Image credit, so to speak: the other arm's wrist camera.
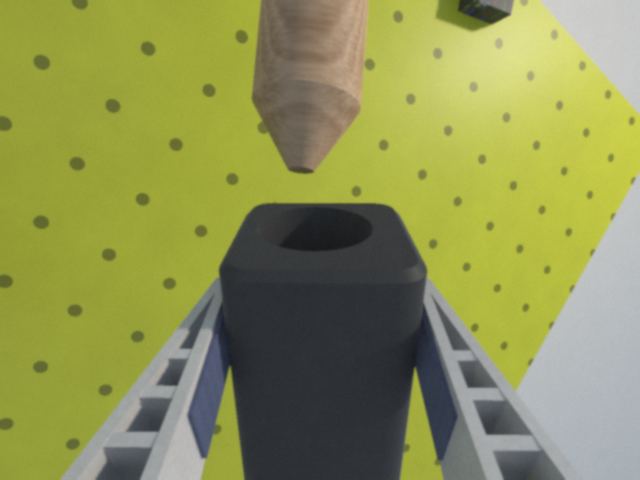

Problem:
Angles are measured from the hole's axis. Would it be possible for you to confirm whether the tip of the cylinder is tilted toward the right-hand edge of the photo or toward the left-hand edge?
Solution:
It is tilted toward the left-hand edge.

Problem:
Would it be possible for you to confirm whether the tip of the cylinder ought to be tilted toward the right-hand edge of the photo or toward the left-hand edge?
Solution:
It ought to be tilted toward the right-hand edge.

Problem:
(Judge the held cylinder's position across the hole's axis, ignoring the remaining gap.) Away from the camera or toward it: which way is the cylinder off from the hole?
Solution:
away

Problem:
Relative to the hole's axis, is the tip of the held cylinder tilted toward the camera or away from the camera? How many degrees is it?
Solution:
toward, 28°

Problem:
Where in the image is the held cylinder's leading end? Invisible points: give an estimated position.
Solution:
(300, 170)

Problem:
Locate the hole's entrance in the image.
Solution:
(315, 226)

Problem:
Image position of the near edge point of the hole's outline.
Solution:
(316, 251)

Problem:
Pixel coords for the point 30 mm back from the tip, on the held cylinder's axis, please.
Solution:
(313, 21)

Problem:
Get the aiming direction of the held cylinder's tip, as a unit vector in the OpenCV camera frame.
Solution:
[-0.08, 0.99, -0.07]

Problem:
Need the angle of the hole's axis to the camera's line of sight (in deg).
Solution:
68°

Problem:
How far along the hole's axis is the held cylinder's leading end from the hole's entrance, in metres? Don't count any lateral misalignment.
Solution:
0.0088 m

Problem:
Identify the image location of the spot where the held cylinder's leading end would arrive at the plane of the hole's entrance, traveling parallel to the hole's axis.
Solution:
(301, 213)

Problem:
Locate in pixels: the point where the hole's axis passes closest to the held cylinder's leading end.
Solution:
(315, 180)
